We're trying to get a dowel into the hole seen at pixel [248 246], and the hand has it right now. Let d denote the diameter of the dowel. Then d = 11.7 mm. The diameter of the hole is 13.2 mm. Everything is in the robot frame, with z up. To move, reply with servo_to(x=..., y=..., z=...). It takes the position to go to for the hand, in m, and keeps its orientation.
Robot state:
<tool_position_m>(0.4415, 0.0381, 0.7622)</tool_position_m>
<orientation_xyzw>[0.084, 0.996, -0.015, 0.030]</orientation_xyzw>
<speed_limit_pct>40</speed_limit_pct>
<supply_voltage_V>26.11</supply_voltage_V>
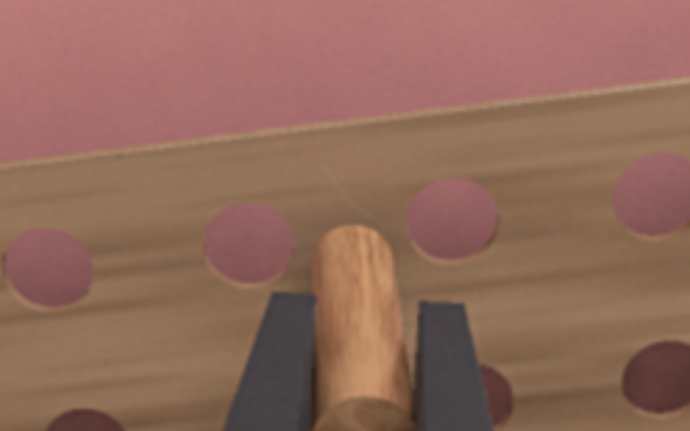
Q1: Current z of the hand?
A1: 0.7622 m
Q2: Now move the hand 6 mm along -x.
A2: servo_to(x=0.4355, y=0.0381, z=0.7622)
